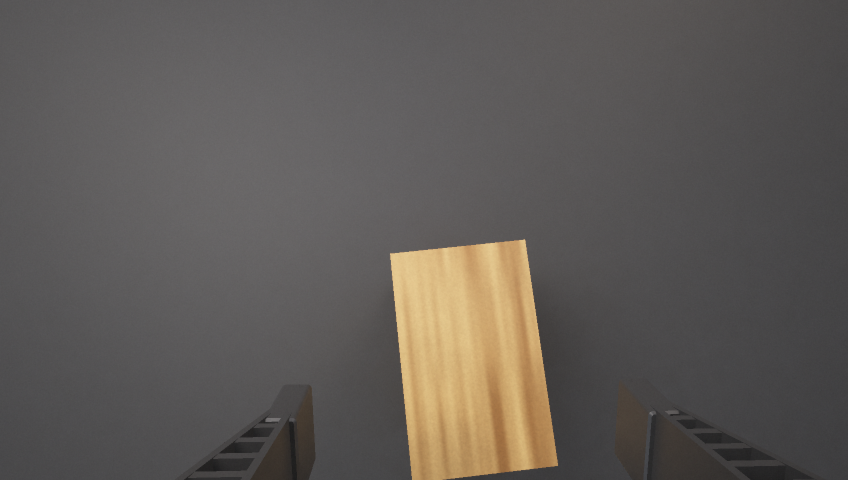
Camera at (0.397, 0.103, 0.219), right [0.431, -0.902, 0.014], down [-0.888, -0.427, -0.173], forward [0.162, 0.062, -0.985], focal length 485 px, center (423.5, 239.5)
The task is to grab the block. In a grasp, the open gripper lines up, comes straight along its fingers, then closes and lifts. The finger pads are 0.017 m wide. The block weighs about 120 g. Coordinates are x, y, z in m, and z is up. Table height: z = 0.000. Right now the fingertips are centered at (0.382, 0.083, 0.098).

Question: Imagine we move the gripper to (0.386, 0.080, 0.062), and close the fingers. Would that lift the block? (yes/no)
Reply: yes

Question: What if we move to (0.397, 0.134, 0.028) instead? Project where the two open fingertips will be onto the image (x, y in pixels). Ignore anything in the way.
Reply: (254, 293) and (438, 291)

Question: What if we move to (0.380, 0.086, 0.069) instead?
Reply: (323, 404) and (566, 400)

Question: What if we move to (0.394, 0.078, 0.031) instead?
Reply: (379, 363) and (570, 359)
